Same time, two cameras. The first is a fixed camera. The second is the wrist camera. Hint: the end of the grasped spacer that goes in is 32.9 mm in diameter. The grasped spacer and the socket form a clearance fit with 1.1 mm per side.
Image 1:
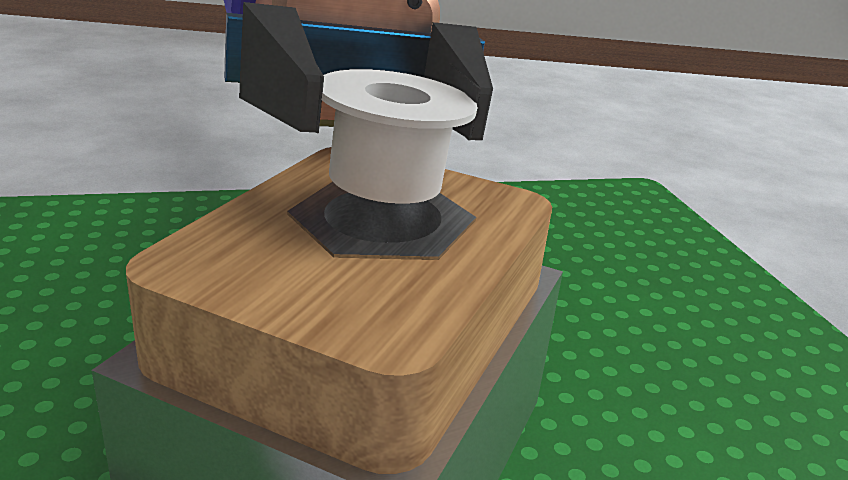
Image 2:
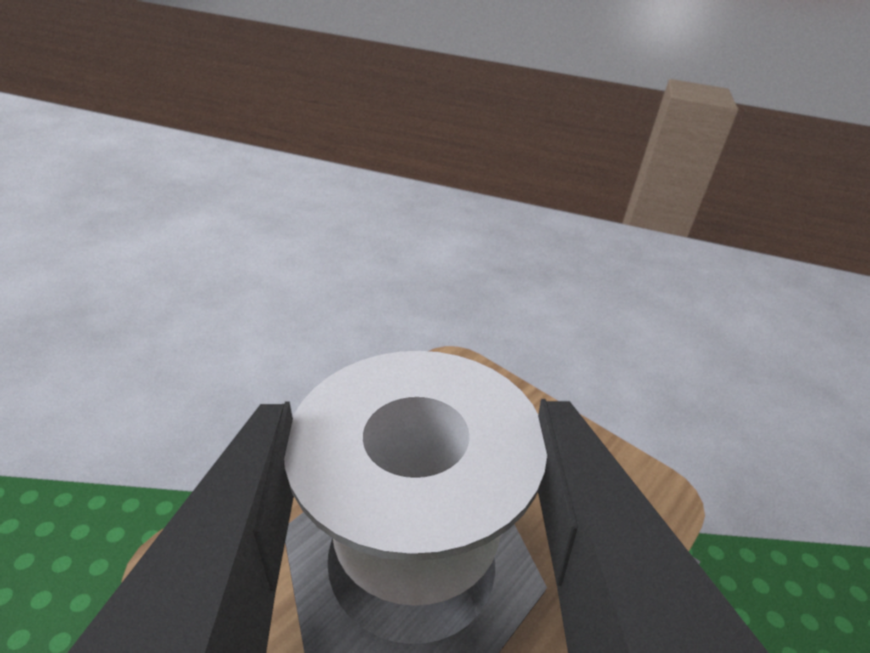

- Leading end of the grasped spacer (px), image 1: [385, 178]
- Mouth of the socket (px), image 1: [383, 214]
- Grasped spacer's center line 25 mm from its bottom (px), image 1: [397, 95]
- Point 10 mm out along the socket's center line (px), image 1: [385, 183]
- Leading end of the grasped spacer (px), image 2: [416, 523]
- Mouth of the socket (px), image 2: [412, 557]
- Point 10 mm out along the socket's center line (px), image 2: [416, 529]
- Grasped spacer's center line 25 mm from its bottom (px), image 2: [416, 437]
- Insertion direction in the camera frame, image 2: [-0.09, 0.79, 0.60]
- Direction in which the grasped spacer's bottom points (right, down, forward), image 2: [-0.01, 0.80, 0.61]
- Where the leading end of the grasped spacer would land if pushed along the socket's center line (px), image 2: [412, 556]
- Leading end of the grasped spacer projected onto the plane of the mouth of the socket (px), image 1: [383, 214]
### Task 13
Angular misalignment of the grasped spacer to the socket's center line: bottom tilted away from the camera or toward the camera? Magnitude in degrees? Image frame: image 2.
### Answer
Away, 1°
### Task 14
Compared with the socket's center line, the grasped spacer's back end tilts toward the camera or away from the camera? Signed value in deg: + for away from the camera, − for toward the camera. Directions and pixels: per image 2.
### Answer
-1
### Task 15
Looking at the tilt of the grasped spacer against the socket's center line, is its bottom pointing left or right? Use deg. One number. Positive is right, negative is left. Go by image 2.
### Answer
5
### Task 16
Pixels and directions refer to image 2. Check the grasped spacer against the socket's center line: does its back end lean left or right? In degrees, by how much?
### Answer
Left, 5°
